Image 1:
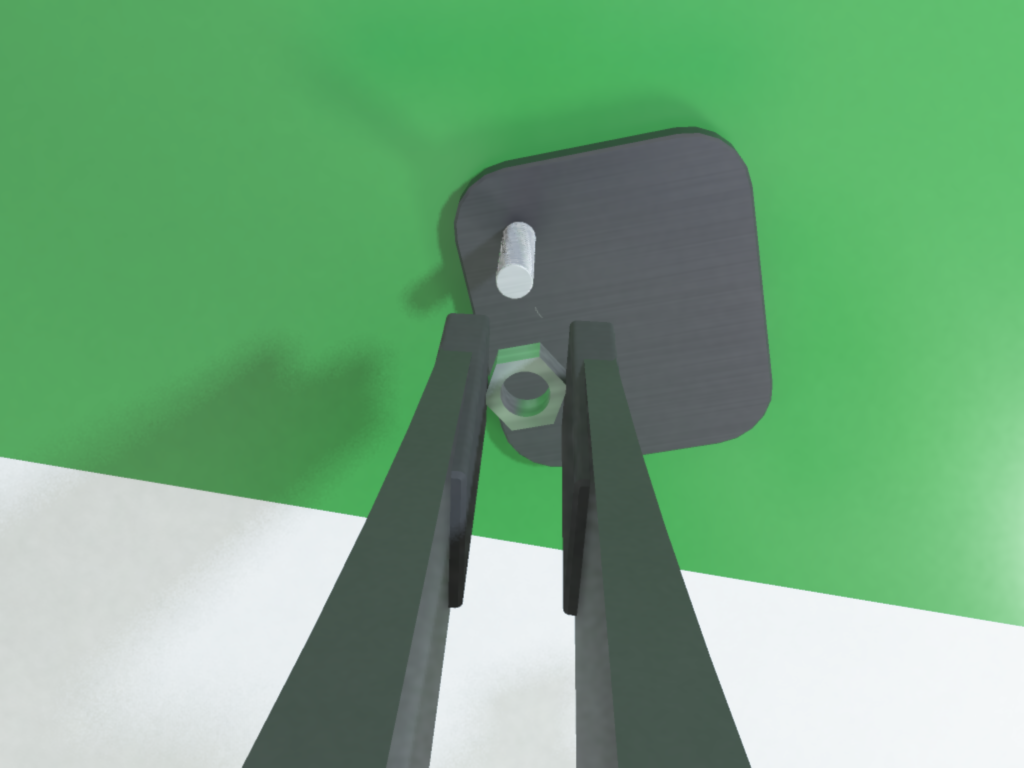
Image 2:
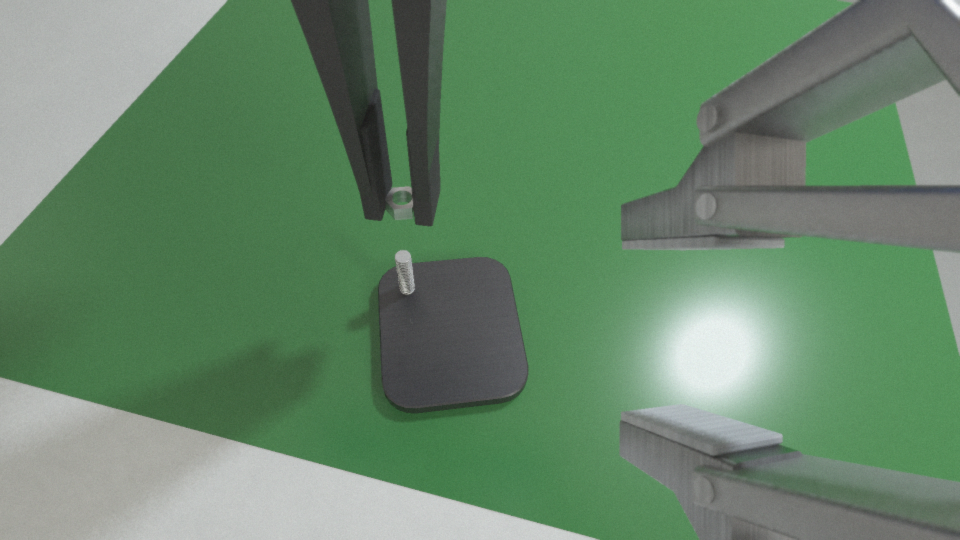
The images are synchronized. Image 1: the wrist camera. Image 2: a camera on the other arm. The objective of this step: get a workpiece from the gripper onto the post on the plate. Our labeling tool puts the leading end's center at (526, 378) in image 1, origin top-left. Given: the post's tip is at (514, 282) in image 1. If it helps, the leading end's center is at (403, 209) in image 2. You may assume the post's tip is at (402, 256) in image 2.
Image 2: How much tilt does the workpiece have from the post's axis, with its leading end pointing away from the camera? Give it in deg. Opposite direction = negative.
-3.1

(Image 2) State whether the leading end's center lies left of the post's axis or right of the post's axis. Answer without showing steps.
Right

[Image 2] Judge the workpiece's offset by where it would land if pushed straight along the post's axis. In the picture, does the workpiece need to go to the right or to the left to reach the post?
It needs to go to the left.
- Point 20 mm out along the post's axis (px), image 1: (508, 335)
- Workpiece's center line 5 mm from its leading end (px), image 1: (525, 394)
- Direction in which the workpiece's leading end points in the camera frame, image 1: [0.04, -0.41, 0.91]
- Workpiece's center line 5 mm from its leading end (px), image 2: (401, 197)
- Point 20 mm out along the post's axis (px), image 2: (397, 220)
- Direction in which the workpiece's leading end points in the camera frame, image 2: [-0.03, 0.62, 0.78]
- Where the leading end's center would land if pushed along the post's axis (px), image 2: (409, 261)
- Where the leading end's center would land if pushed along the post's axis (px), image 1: (531, 295)

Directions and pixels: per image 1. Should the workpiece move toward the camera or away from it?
toward

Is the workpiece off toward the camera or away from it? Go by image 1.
away
